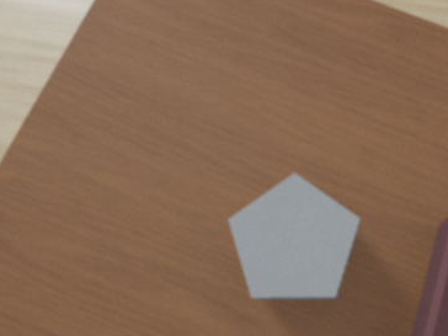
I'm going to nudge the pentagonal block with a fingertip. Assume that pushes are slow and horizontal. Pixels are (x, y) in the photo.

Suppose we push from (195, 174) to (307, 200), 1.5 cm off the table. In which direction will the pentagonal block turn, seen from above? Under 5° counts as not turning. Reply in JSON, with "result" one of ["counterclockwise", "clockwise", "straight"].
{"result": "clockwise"}
